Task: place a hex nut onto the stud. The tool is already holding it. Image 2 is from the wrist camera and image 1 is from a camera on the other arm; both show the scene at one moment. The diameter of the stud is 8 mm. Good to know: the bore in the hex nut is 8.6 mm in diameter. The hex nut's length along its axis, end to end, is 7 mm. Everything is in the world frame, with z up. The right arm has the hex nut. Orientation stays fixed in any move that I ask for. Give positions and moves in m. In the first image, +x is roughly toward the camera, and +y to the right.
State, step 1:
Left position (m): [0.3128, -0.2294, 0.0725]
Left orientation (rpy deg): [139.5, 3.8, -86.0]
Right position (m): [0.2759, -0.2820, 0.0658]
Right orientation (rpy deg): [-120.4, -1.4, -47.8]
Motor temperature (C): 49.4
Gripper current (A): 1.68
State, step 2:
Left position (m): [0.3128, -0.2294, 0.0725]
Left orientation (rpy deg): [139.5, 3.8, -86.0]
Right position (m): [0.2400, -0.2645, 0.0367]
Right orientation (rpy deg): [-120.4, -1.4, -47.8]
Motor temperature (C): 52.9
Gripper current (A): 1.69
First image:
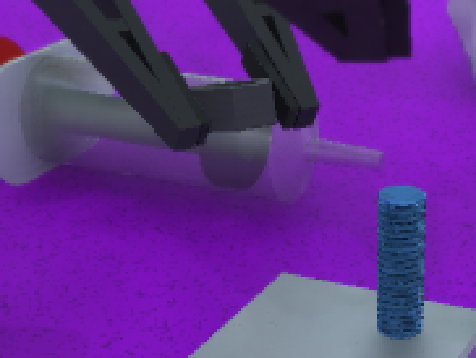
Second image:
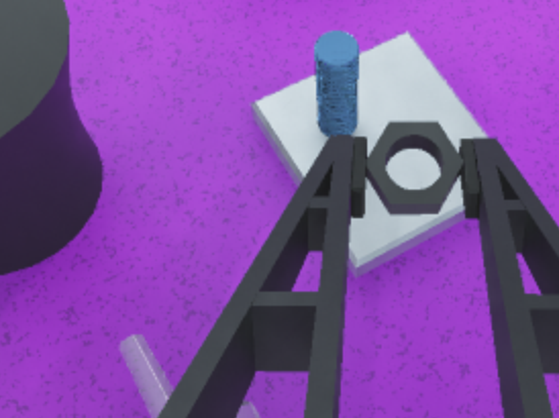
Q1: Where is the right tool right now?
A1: [0.2400, -0.2645, 0.0367]
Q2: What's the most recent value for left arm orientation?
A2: [139.5, 3.8, -86.0]
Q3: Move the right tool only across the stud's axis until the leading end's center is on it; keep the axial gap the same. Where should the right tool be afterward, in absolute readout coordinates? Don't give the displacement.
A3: [0.2523, -0.2361, 0.0367]
